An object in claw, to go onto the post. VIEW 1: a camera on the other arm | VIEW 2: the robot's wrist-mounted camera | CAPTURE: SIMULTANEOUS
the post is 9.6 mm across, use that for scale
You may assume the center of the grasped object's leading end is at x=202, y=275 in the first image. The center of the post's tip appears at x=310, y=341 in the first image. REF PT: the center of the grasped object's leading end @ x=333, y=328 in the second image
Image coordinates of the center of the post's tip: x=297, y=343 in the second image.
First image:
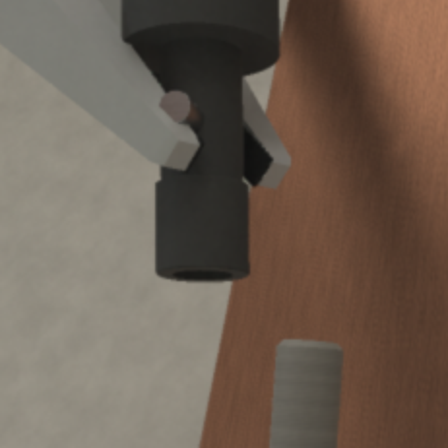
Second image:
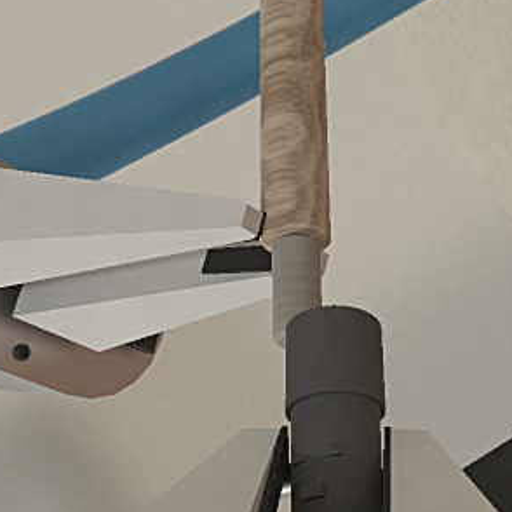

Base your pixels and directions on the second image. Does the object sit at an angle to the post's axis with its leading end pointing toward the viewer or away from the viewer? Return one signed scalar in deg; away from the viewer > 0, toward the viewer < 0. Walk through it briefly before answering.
If it were straight, the object would be seen about 66° from end-on
It's seen about 60° from end-on
Its rear end leans 66 - 60 = 6° toward the viewer, so its leading end points away from the viewer
Answer: 6
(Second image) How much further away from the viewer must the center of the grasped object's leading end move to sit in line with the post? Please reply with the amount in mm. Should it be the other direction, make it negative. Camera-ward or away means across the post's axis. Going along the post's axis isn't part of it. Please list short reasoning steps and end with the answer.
The second image: leading end at x=333, y=328, post at x=297, y=343
The first image: leading end at x=202, y=275, post at x=310, y=341
Let g be the gap along the axis, d the offset away from the second image's camera, and s the offset to the right in the second image
s ≈ 6.3 mm
In the second image it looks -2.2 mm out along the axis: 0.92 g + 0.39 d - 0.01 s = -2.2
In the first image it looks -18.4 mm across the axis (right is positive): 0.74 d + 0.68 s = -18.4
Solving: g = 10.7 mm, d = -30.7 mm
Answer: 30.7
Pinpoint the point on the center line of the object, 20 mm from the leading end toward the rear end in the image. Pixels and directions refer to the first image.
x=202, y=154
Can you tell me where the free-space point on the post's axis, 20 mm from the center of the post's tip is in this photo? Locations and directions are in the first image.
x=320, y=201
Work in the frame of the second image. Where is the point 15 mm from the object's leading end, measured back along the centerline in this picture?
x=335, y=414
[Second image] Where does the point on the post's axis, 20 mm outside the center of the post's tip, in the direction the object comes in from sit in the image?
x=299, y=443
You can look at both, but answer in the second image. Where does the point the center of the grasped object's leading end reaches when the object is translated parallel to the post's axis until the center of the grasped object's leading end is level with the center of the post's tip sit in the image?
x=331, y=268
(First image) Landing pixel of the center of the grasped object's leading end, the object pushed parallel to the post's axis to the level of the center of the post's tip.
x=198, y=340
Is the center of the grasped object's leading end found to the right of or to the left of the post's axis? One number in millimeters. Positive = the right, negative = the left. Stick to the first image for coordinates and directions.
-17.0
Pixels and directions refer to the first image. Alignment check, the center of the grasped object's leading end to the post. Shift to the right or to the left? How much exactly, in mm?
17.0 mm right
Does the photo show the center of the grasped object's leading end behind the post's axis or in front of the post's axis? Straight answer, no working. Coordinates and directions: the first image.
Behind
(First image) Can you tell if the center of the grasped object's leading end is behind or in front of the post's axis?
Behind
